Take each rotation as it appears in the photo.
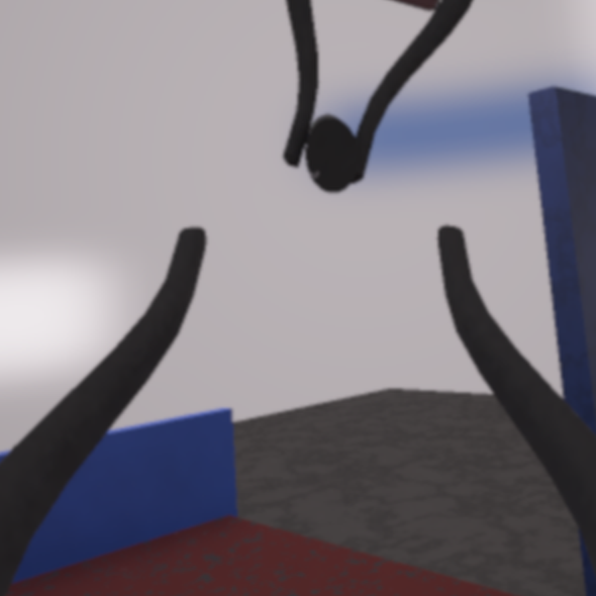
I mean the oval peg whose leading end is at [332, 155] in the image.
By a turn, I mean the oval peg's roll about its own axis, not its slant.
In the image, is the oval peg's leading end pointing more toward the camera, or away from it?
toward
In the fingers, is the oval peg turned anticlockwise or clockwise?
anticlockwise
